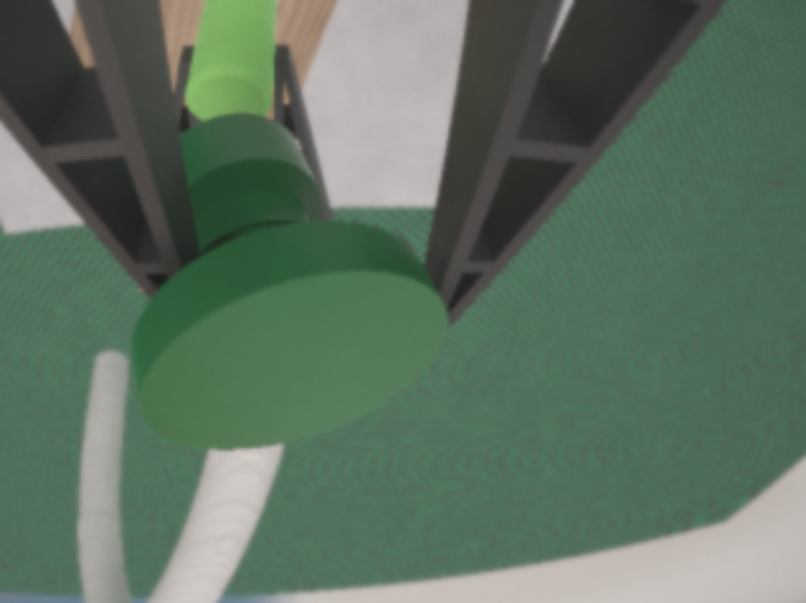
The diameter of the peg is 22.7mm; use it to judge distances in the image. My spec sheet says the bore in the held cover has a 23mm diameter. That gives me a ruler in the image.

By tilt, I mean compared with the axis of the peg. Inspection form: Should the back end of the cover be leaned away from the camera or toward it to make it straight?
The back end should be leaned 10° away from the camera.
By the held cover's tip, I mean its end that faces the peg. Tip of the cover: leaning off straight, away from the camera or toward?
Away
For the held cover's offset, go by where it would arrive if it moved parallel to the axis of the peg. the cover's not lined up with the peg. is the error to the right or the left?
to the right
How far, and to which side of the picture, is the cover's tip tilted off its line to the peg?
15° to the left
